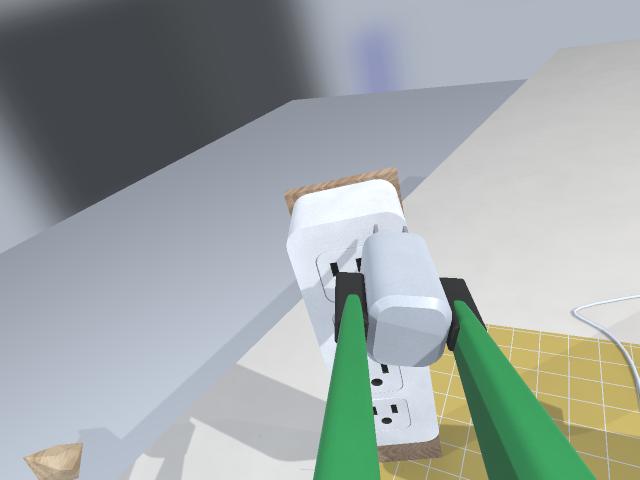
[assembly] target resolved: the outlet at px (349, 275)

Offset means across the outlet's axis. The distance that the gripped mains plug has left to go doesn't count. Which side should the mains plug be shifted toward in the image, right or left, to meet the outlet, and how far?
Left, 20 mm
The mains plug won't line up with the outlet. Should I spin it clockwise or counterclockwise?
Spin it 16° counterclockwise.
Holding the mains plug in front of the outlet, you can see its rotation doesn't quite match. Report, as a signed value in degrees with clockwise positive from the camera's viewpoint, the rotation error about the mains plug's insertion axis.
+16 degrees
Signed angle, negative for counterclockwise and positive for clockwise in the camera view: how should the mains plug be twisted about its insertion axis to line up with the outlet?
-16°
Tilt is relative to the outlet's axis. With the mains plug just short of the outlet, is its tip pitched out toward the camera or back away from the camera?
Back away from the camera
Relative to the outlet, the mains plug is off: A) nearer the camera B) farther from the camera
A
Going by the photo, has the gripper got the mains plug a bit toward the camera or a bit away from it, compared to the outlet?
A bit toward the camera, 21 mm.
